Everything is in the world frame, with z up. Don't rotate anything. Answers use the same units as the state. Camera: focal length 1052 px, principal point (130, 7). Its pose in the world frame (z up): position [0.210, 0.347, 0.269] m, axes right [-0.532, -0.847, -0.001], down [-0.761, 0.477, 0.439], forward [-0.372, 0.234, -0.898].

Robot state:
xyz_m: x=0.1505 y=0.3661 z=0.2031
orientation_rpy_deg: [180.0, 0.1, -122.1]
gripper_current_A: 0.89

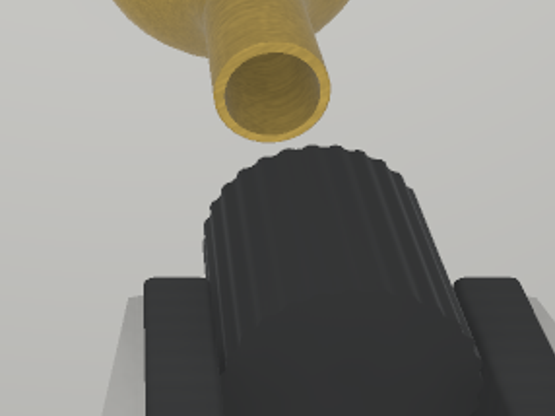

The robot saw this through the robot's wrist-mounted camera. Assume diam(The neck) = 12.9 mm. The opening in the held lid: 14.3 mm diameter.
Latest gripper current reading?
0.89 A
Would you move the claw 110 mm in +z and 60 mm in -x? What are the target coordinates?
x=0.0905 y=0.3661 z=0.3131
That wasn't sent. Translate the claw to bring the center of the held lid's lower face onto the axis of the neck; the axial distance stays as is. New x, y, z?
x=0.1504 y=0.3667 z=0.2031
